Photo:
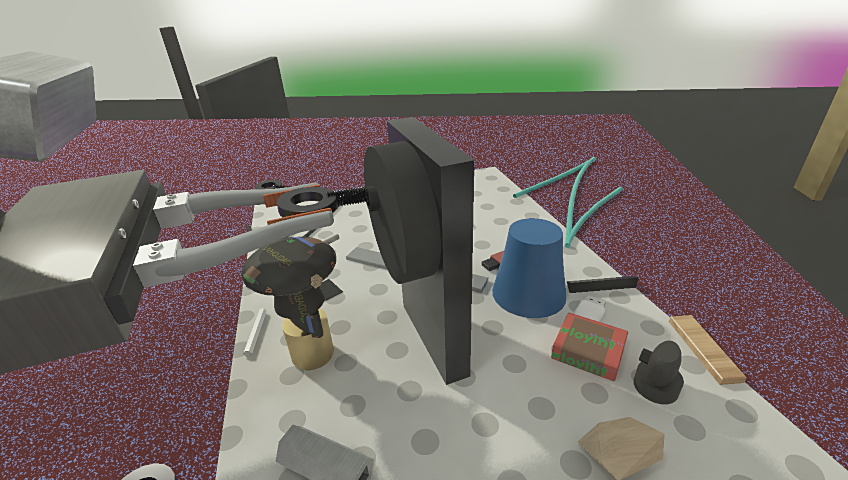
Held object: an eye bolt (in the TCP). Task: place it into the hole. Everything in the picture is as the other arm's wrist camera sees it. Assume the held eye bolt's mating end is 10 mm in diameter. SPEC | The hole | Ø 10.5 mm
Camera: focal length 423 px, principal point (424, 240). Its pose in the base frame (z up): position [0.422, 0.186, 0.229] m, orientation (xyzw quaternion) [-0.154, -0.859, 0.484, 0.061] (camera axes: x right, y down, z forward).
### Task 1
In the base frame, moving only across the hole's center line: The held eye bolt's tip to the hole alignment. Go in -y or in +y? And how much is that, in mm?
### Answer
-y, 0.2 mm
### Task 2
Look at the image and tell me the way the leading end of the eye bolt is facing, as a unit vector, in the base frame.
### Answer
[-1.00, -0.03, -0.05]
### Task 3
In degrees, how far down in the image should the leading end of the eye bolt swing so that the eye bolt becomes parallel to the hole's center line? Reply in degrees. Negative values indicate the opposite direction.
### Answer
-3
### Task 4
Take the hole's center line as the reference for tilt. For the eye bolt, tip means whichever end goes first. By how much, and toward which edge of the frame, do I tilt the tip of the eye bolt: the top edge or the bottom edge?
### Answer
3° toward the top edge
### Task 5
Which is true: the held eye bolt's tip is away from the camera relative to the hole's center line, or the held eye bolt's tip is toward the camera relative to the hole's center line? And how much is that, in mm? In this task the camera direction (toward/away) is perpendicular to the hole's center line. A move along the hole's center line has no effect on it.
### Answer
Hard to tell from this view: probably between 11.0 mm toward and 3.0 mm away. I'd look again from closer, or from another side.
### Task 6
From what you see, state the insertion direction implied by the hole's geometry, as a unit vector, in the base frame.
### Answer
[-1.00, -0.04, 0.00]
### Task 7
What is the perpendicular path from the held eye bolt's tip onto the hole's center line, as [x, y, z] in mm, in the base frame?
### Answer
[0.0, -0.2, -3.9]
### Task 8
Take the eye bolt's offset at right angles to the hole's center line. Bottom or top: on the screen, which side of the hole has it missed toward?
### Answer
top
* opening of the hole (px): (367, 199)
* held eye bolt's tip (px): (365, 194)
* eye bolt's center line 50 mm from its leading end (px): (278, 207)
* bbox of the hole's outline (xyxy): [365, 191, 370, 208]
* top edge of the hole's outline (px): (365, 191)
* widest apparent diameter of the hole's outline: 18 px
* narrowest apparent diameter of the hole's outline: 3 px
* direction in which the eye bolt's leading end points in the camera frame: [0.94, -0.18, 0.30]
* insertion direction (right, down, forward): [0.93, -0.23, 0.29]
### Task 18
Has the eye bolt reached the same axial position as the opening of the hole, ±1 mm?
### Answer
yes
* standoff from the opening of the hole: 0.6 mm
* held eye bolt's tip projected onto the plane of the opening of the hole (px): (366, 194)
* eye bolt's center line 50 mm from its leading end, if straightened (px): (279, 211)
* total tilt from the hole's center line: 3°
